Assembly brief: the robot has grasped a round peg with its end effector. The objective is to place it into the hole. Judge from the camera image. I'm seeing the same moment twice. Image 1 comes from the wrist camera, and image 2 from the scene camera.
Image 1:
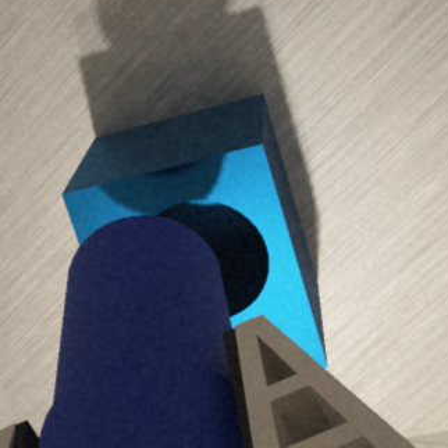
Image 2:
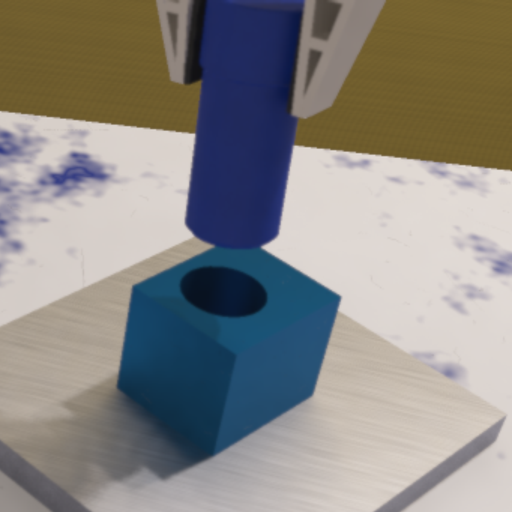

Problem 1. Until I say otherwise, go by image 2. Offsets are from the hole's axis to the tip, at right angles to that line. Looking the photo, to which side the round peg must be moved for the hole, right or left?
Right

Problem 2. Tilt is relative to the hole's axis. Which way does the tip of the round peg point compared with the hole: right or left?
Right

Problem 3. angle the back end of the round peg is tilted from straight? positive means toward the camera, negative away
-8.1°

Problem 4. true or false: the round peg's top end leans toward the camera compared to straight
false

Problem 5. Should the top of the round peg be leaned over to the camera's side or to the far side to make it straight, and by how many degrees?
To the camera's side, 8.1 degrees.

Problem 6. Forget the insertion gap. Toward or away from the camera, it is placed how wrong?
Too much toward the camera

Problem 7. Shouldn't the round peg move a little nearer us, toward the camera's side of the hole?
No

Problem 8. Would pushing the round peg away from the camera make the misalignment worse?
No
